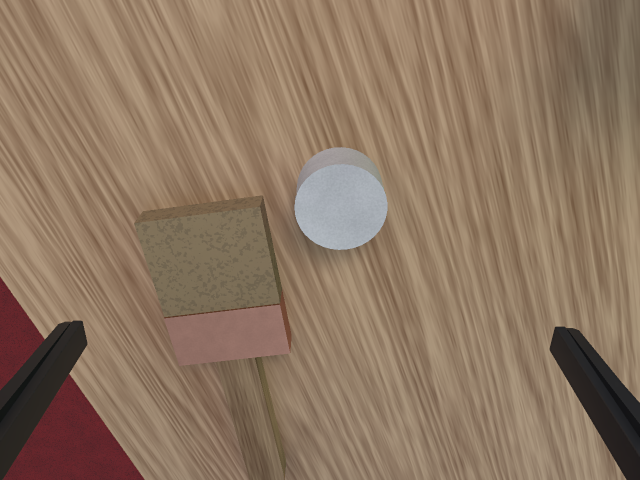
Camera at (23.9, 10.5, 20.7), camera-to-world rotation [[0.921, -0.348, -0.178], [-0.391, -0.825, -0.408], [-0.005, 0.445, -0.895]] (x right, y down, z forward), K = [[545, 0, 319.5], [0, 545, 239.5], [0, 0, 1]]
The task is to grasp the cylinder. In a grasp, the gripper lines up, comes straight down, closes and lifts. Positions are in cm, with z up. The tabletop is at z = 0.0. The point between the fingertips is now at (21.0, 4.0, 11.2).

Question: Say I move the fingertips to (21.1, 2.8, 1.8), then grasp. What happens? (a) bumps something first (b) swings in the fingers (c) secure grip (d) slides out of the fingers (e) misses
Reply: c

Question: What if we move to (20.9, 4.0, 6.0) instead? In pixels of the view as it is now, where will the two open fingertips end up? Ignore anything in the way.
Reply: (149, 230) and (482, 234)

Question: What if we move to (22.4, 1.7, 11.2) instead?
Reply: (194, 391) and (632, 397)

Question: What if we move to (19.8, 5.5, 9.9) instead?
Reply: (23, 267) and (462, 272)
